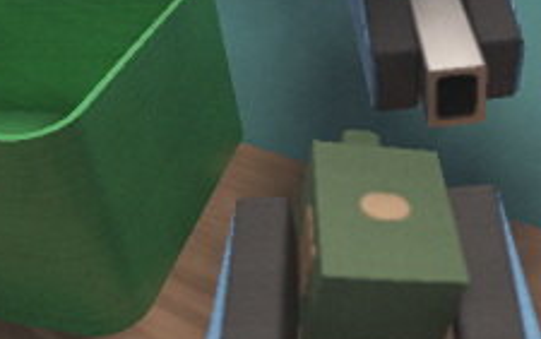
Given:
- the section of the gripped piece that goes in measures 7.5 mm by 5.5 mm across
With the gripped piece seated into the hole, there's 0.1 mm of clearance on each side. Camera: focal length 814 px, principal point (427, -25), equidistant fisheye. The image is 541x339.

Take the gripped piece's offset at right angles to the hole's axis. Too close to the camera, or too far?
Too far.
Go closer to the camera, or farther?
Closer.
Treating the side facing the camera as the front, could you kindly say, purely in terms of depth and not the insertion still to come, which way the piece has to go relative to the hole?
Toward the front
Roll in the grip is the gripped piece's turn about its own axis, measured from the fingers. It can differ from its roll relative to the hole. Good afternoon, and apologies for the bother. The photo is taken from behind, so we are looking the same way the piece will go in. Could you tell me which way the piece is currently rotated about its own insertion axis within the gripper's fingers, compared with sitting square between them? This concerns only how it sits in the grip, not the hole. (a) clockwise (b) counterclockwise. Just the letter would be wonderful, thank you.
a
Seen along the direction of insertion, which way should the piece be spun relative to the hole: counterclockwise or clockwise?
It should be spun counterclockwise.
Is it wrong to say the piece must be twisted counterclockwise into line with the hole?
No
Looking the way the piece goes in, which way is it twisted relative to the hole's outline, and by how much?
Clockwise, 15°
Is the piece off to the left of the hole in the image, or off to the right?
It's off to the left.
